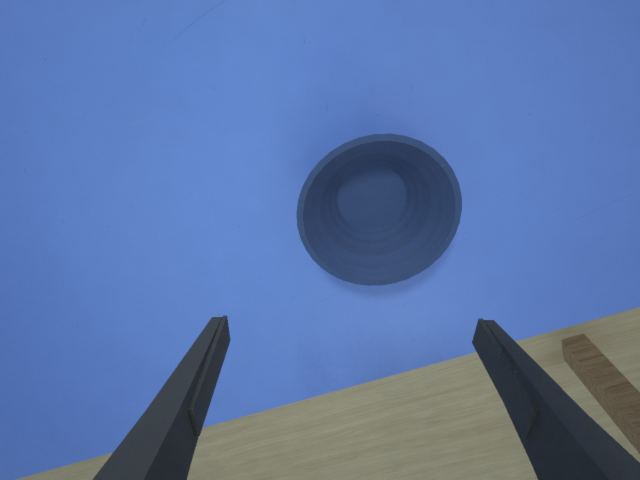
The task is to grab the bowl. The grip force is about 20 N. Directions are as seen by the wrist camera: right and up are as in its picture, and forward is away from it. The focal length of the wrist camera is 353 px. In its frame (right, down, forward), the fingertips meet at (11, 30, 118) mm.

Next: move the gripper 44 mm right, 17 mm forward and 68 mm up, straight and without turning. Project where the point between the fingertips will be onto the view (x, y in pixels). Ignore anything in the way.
(463, 140)

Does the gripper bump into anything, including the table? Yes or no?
No
